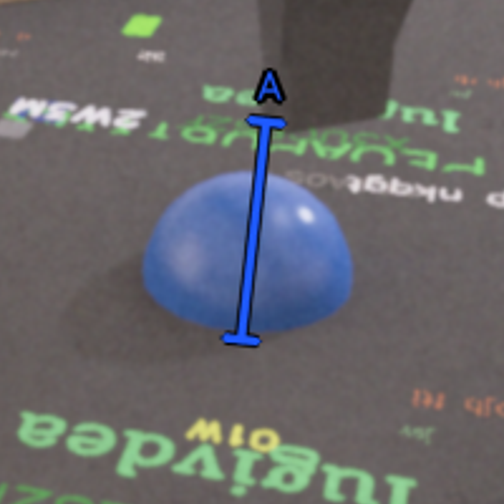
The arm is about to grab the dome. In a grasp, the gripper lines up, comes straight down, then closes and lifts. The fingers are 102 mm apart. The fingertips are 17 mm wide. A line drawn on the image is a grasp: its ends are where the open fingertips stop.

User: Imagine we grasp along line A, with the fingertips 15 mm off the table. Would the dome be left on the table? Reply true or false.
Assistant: true
